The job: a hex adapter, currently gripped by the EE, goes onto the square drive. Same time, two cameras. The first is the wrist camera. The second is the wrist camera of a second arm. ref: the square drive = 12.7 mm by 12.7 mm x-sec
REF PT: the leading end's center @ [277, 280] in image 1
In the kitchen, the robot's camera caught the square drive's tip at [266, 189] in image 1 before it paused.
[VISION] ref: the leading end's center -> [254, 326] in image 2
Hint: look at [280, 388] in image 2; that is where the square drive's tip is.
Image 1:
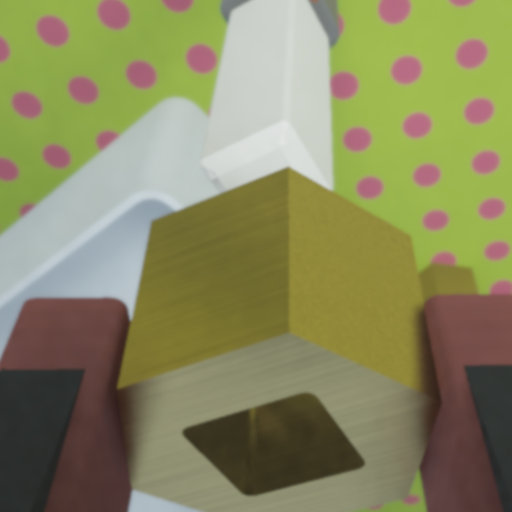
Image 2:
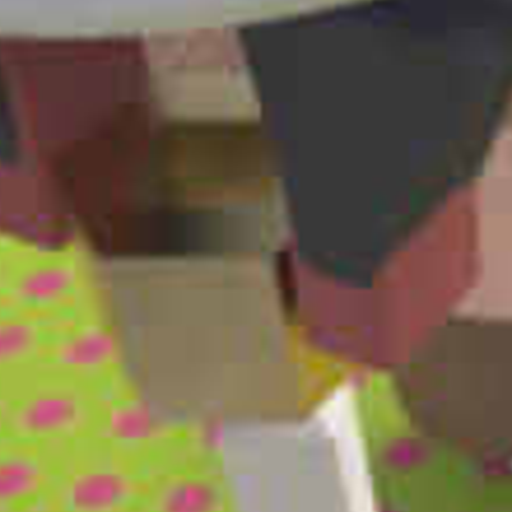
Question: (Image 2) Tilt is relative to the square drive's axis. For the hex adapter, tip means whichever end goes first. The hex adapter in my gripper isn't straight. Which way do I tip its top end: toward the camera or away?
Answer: Away from the camera.
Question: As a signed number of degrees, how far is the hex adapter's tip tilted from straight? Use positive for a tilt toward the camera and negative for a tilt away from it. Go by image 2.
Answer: -3°
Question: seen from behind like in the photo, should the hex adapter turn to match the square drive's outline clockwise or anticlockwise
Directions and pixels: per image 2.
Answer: anticlockwise
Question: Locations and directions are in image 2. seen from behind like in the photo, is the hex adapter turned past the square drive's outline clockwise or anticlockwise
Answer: clockwise
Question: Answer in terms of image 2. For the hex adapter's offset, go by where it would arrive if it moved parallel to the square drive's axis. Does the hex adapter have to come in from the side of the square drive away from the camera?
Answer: No
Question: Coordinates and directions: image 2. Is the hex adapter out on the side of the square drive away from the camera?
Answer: No
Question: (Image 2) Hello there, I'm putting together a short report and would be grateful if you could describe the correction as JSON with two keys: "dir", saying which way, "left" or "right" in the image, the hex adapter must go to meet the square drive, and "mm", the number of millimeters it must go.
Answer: {"dir": "right", "mm": 1.2}
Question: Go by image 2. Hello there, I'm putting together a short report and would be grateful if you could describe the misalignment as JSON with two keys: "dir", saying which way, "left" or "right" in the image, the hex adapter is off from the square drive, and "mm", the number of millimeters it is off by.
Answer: {"dir": "left", "mm": 1.2}
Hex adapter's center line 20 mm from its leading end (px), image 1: [276, 427]
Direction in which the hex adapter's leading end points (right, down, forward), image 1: [-0.01, -0.70, 0.72]
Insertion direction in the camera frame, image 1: [0.01, -0.67, 0.74]
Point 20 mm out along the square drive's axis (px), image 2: [247, 248]
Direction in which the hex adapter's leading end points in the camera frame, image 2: [-0.01, 0.74, 0.67]
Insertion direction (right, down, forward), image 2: [0.01, 0.77, 0.63]
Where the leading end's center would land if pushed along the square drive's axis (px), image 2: [274, 413]
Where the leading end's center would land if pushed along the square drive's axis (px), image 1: [281, 212]
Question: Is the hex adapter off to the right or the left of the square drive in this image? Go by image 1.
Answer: The right
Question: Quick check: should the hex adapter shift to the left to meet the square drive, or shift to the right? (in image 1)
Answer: It should shift to the left.
